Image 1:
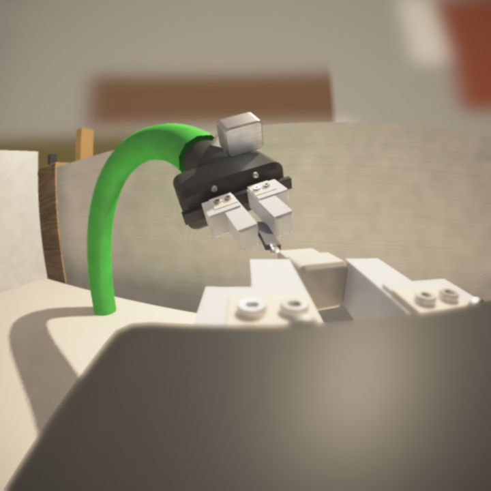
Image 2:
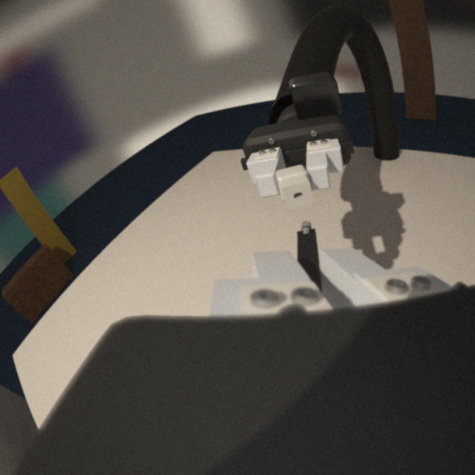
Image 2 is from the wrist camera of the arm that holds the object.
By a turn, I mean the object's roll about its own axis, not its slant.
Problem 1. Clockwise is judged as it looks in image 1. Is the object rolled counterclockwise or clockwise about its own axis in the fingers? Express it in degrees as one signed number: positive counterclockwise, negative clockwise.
-18
